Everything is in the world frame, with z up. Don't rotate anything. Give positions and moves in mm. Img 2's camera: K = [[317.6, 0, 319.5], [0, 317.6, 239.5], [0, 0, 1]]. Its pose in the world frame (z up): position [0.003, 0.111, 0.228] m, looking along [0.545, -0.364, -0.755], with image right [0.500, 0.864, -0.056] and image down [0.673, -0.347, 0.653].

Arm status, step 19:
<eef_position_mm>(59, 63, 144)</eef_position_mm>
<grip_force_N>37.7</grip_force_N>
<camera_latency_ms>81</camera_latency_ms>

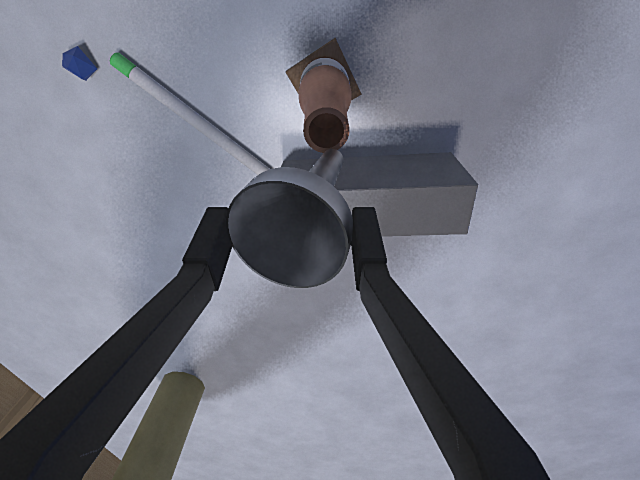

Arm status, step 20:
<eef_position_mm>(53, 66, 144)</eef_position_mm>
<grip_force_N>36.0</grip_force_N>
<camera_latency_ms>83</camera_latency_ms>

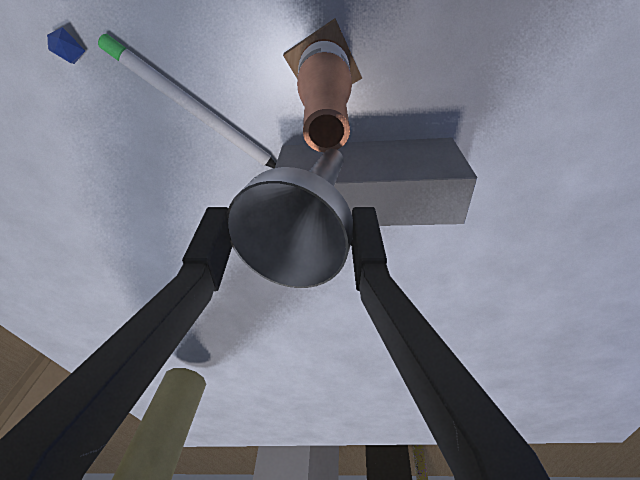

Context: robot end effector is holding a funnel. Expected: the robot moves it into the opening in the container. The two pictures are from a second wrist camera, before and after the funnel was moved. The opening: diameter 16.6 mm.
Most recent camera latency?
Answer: 83 ms
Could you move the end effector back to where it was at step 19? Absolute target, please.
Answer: (59, 63, 144)
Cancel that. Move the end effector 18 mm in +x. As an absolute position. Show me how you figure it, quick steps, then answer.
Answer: Now at (53, 66, 144)
Move by (18, 0, 0)
x: 53 + 18 = 71
y: 66 + 0 = 66
z: 144 + 0 = 144
Answer: (71, 66, 144)
